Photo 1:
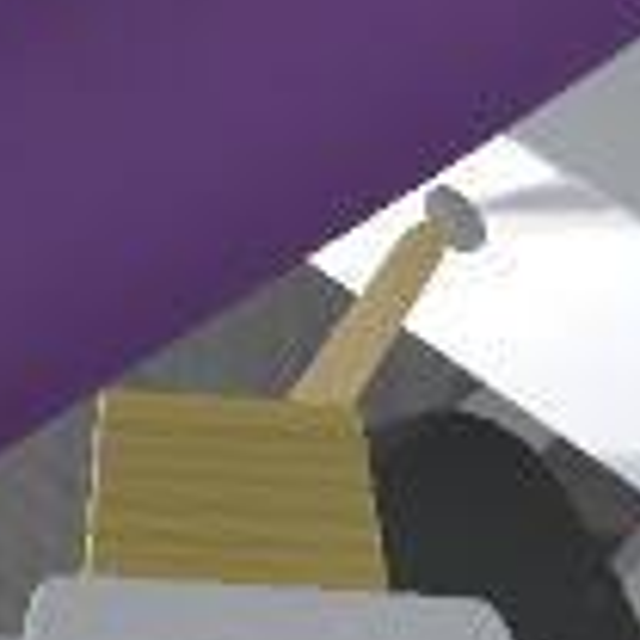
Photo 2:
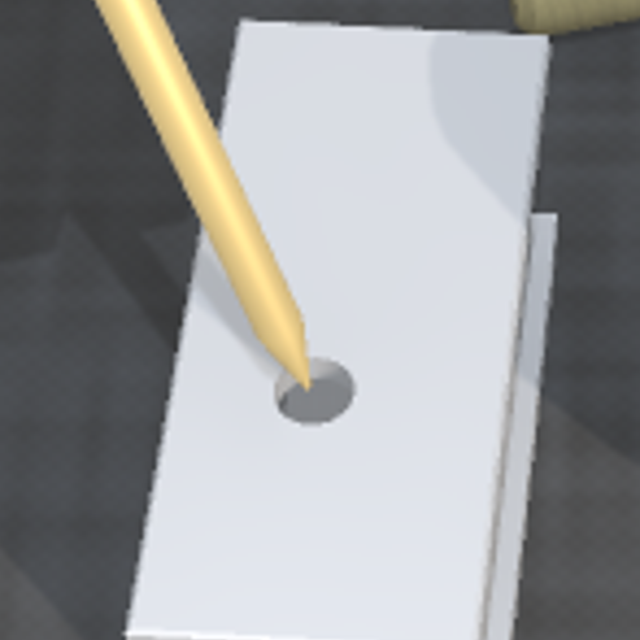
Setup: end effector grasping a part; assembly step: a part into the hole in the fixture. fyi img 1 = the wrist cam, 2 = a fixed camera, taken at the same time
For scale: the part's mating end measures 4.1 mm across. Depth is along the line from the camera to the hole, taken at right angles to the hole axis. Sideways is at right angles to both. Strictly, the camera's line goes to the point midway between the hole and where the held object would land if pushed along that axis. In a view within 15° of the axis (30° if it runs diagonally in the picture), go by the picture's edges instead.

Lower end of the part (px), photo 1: [439, 221]
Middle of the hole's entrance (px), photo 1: [454, 219]
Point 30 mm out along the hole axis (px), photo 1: [232, 402]
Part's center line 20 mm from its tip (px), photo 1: [380, 310]
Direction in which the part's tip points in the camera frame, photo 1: [0.31, -0.21, 0.93]
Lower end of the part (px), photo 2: [307, 387]
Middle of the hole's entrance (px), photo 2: [314, 391]
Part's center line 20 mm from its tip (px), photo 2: [213, 187]
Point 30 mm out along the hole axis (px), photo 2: [279, 159]
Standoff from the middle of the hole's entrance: 0.0014 m
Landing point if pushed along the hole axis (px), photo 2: [309, 397]
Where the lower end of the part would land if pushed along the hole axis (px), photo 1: [448, 213]
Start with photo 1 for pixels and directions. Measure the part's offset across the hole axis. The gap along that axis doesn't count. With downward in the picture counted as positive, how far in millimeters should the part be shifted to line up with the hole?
+0.7 mm
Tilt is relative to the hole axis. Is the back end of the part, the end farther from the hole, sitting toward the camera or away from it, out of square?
Toward the camera
